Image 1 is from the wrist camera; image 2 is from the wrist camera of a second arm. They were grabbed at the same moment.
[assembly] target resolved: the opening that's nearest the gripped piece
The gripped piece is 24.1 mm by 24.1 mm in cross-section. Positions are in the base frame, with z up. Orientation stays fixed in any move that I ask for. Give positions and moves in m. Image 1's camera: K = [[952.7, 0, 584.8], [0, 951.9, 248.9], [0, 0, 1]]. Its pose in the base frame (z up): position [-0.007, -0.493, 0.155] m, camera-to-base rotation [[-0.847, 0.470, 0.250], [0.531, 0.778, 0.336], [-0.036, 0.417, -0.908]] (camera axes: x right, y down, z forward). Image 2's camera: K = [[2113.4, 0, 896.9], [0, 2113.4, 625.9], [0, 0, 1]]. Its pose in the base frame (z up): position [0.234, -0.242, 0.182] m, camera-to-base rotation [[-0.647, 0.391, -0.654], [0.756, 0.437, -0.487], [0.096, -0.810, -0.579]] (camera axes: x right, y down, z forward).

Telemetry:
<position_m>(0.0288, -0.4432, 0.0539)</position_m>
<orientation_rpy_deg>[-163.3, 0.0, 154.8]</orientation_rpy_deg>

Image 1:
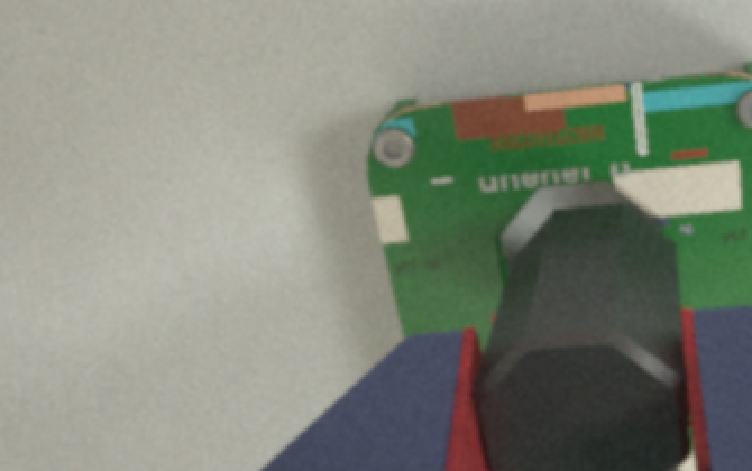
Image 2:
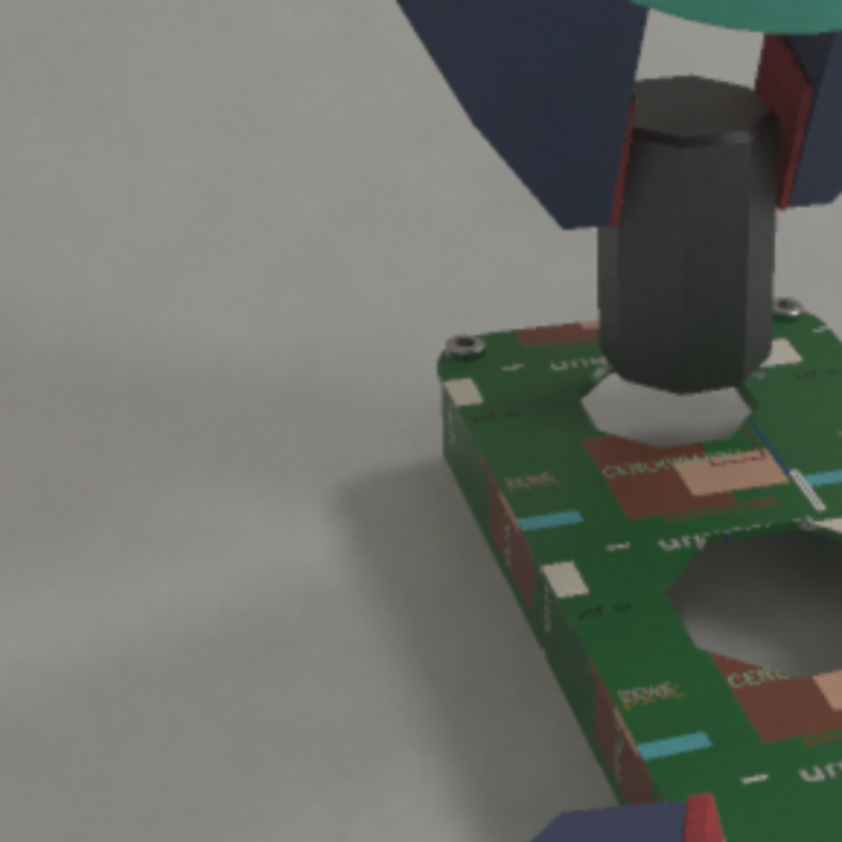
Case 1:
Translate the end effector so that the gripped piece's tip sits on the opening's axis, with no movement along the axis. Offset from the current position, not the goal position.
(0.0024, -0.0012, 0.0000)
